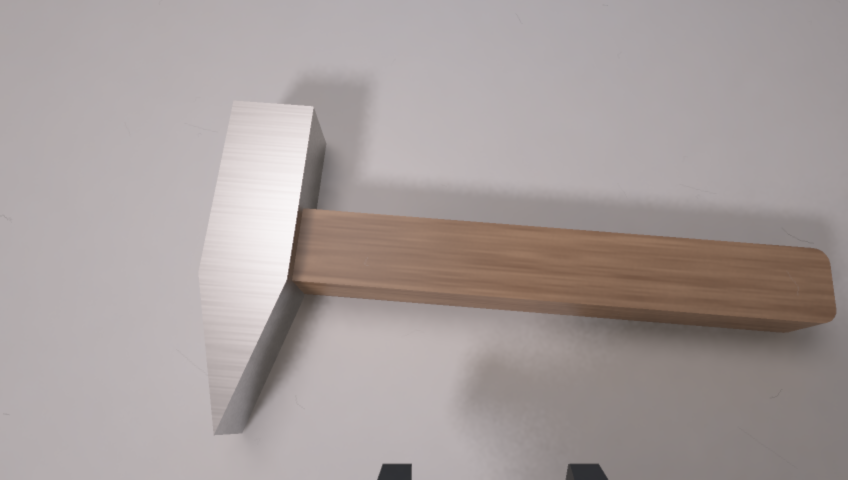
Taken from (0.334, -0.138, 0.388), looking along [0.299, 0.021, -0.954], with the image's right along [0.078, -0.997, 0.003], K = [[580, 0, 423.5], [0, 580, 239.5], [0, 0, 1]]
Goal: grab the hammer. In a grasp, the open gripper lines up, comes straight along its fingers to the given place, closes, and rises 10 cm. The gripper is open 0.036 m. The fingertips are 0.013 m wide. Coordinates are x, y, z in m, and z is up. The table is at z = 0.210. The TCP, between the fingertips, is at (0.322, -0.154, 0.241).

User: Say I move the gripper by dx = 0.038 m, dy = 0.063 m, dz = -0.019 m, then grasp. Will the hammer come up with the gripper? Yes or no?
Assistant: Yes
